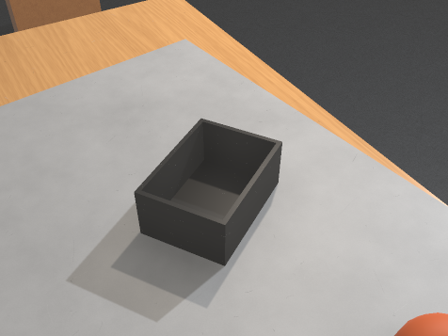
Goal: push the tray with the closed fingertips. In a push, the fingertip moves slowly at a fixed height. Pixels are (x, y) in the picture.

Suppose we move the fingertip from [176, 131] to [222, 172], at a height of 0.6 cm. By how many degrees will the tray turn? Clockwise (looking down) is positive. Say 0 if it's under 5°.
14
